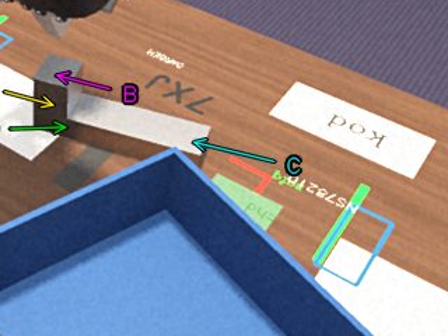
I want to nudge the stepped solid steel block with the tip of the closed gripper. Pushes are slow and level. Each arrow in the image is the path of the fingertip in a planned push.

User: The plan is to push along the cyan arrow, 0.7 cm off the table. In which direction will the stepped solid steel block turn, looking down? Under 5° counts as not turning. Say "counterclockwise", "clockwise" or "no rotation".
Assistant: no rotation
